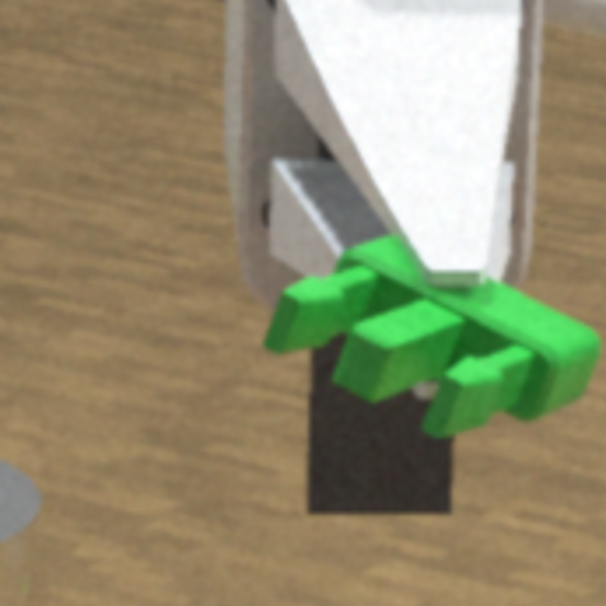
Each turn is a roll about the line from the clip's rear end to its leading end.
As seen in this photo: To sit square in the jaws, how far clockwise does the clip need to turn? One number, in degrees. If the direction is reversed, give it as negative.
-16
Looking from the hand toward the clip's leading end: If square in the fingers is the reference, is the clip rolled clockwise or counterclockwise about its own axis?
counterclockwise
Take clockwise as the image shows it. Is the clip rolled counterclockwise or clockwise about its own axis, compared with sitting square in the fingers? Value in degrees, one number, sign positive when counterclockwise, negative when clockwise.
-16
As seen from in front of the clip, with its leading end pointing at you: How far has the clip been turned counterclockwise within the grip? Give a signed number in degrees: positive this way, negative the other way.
-16
